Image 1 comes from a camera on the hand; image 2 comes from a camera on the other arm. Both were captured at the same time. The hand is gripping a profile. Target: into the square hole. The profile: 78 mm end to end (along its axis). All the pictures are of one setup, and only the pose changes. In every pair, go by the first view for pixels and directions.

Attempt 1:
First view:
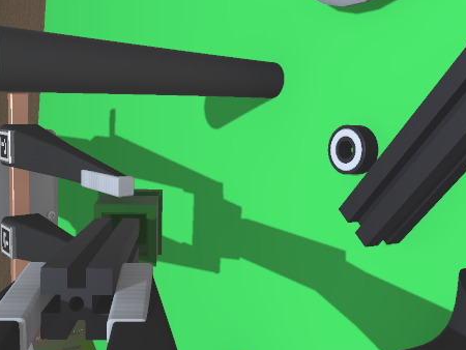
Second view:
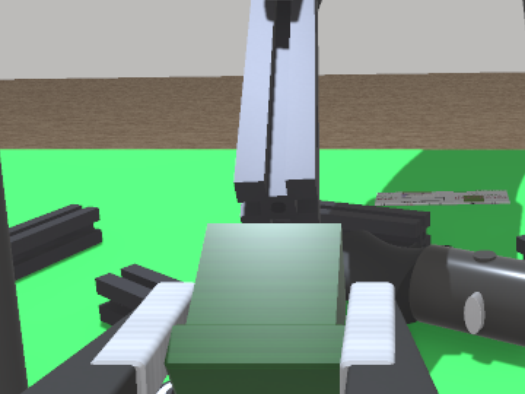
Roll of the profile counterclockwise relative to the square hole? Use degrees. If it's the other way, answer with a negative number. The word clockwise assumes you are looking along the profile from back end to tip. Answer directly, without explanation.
0
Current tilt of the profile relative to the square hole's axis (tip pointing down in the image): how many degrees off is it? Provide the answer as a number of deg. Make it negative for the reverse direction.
4
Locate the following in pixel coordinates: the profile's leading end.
(117, 239)
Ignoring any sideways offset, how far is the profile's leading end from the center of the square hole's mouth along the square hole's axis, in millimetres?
12 mm

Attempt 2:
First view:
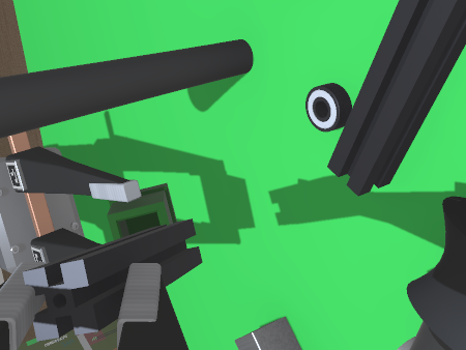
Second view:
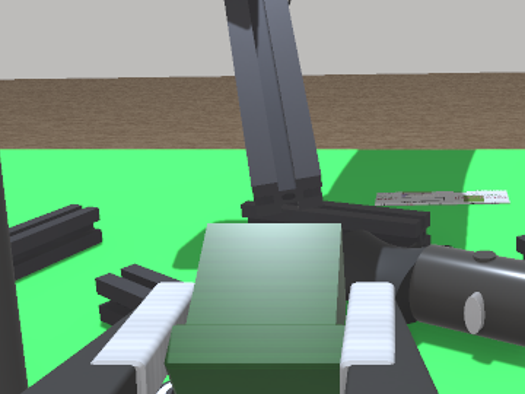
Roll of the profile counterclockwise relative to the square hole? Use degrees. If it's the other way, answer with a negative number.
1
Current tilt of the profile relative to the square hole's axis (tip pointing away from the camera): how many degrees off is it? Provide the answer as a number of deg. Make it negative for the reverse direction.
7
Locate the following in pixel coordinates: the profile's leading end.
(176, 244)
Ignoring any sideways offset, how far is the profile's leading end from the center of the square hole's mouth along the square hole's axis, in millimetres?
30 mm
